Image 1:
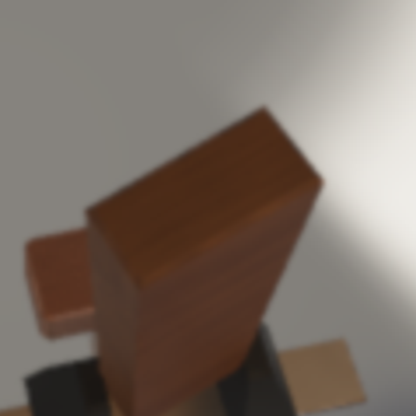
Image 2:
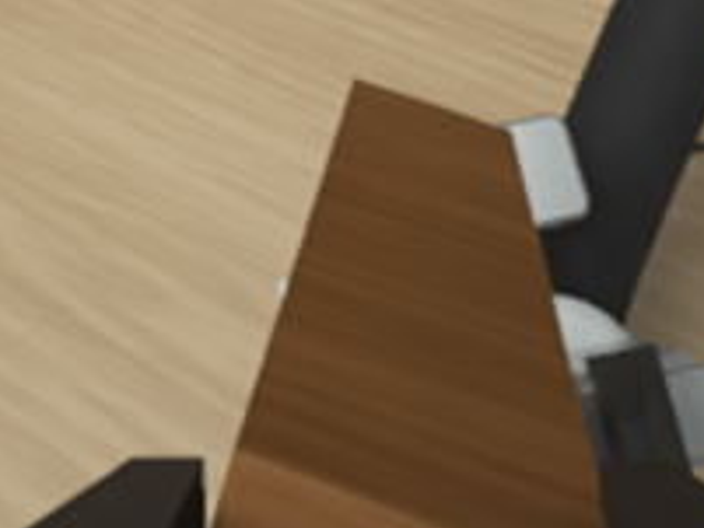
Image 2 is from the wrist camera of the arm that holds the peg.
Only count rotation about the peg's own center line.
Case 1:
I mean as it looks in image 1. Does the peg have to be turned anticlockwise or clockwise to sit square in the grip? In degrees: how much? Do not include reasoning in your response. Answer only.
18° clockwise
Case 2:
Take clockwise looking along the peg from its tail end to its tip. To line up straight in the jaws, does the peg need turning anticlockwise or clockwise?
anticlockwise
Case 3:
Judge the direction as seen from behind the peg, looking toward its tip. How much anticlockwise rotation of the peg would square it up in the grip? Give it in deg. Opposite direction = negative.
18
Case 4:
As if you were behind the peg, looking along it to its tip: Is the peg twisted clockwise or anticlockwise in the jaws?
clockwise
